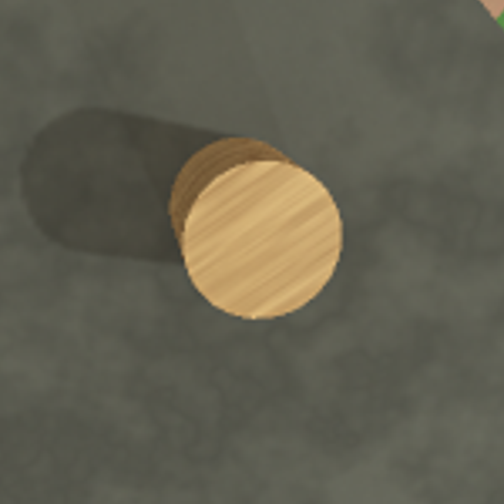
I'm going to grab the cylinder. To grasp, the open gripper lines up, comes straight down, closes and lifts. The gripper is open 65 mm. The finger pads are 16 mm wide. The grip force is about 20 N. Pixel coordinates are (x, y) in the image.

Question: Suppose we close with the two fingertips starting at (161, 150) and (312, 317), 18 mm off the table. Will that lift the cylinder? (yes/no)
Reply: yes
